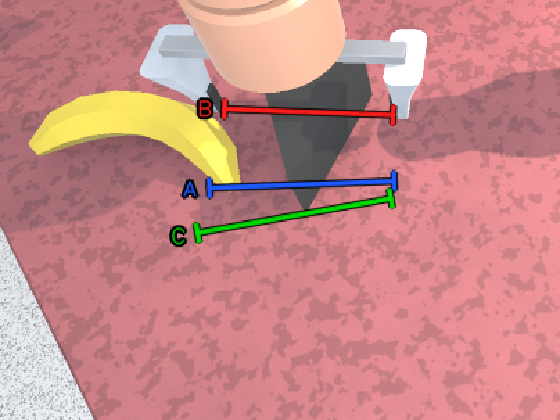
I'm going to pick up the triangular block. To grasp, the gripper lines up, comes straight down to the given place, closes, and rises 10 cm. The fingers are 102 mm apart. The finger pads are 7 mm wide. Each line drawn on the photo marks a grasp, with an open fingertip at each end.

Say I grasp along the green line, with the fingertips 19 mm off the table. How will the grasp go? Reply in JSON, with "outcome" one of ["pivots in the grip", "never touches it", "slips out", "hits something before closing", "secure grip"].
{"outcome": "never touches it"}
